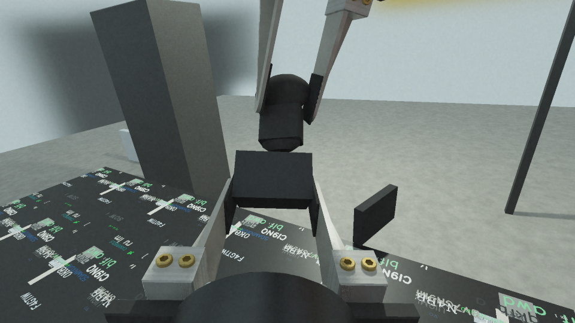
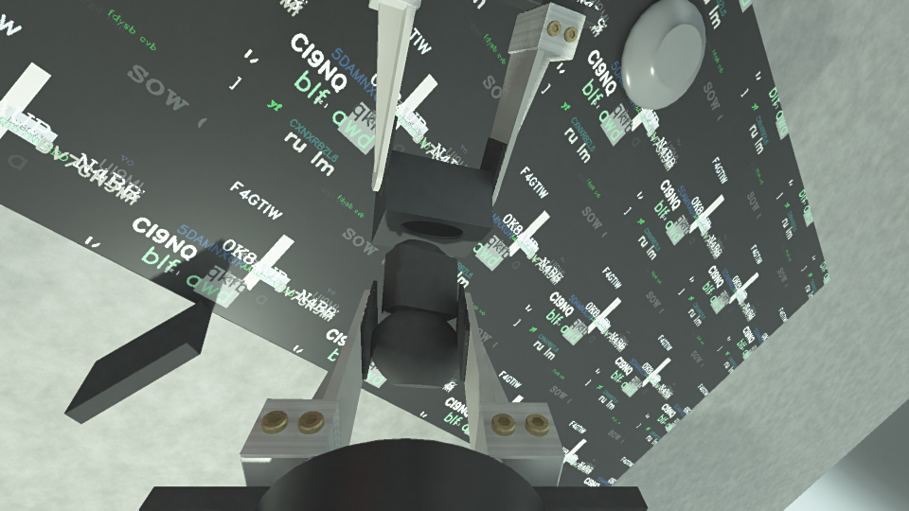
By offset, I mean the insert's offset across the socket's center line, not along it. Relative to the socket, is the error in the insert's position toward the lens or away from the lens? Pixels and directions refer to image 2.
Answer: Away from the lens

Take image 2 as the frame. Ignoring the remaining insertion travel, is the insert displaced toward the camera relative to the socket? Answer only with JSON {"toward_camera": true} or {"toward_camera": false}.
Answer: {"toward_camera": false}

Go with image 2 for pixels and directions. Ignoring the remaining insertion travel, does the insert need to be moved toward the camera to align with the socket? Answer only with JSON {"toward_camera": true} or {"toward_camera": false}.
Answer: {"toward_camera": true}

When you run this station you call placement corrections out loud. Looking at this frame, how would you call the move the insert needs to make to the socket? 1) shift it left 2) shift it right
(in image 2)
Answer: 2

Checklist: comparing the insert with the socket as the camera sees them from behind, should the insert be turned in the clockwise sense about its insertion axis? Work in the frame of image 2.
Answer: No

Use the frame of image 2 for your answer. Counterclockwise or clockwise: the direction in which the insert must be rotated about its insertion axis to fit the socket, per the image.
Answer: counterclockwise

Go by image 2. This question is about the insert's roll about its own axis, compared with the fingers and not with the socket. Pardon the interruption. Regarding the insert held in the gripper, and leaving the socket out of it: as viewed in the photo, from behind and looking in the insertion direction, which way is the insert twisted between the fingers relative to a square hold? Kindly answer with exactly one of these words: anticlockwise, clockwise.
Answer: clockwise
